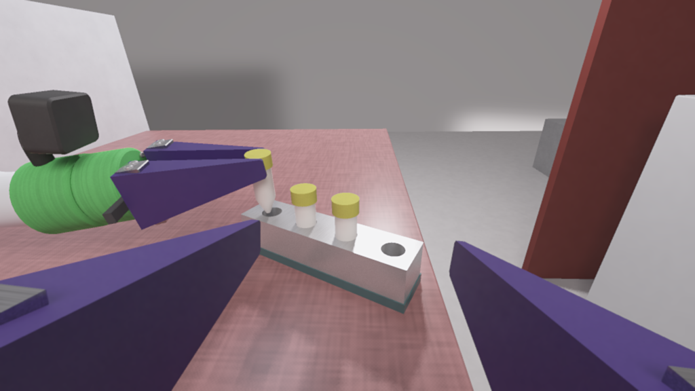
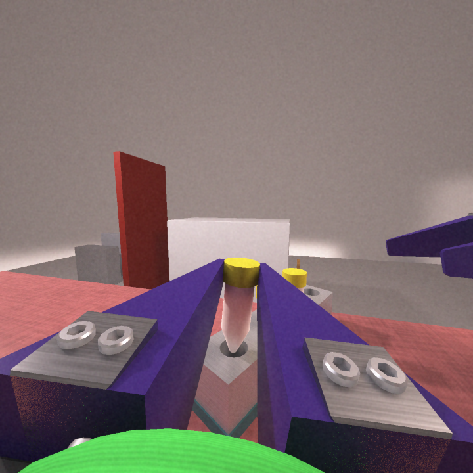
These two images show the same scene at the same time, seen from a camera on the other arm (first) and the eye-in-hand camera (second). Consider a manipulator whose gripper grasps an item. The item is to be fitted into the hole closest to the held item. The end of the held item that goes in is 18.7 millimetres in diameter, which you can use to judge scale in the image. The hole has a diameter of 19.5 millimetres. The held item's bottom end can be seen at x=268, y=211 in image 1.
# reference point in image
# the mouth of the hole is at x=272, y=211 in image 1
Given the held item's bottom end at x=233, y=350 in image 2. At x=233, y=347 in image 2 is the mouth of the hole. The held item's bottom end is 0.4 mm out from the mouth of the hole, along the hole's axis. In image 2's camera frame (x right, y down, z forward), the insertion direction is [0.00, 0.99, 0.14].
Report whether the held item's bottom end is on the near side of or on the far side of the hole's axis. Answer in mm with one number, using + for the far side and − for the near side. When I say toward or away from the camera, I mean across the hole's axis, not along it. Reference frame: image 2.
-3.6
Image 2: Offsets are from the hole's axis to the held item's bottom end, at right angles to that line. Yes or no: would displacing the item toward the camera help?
No
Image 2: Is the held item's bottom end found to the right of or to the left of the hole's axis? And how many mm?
Left, 0.6 mm
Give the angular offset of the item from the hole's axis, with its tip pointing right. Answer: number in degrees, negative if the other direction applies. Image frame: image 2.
-5
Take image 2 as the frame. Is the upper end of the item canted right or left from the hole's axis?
Right
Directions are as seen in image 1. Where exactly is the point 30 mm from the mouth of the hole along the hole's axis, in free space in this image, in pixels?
x=267, y=183
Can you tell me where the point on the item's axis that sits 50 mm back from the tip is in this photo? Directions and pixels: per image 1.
x=259, y=165
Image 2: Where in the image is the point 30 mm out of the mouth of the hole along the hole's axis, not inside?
x=234, y=306
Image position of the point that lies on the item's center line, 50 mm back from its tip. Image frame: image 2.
x=240, y=279
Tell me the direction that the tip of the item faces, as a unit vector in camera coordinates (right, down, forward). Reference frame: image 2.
[-0.10, 0.98, 0.15]
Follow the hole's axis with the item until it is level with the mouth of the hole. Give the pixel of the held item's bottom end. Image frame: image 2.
x=233, y=350
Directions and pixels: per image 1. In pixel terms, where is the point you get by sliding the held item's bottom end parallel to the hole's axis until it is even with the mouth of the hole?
x=268, y=212
